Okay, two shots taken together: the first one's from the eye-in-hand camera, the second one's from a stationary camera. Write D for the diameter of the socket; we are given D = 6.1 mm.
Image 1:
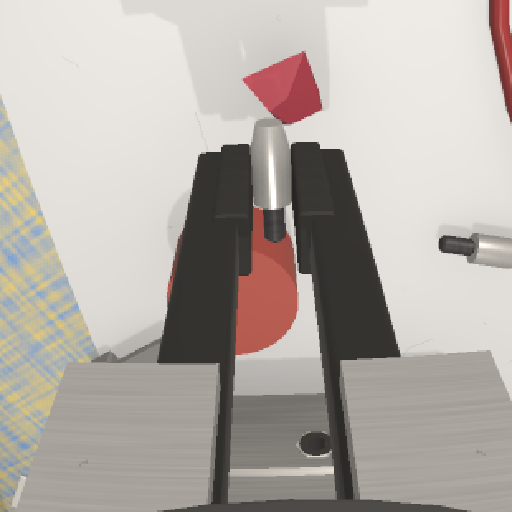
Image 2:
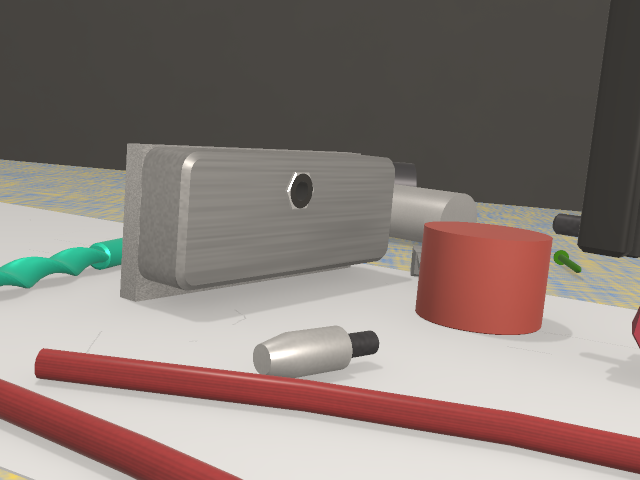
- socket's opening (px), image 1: (316, 443)
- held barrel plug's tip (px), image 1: (275, 238)
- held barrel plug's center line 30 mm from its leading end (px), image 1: (268, 128)
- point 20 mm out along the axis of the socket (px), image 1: (317, 398)
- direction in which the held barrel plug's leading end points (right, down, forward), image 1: [0.08, 0.93, 0.37]
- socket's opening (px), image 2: (301, 191)
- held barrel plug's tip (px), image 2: (555, 223)
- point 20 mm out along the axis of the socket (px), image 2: (354, 199)
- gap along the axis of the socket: 76.1 mm
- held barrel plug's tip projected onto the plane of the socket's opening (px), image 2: (325, 189)
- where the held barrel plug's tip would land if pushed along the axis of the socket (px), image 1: (278, 445)
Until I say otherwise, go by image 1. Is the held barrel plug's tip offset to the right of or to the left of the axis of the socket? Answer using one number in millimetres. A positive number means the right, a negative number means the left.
-11.9
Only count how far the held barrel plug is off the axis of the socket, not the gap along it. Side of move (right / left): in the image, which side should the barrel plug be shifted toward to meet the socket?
Right
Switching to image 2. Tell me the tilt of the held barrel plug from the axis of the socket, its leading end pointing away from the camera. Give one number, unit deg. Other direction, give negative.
-2
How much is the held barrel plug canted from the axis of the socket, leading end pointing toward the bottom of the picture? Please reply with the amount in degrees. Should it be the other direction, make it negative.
0
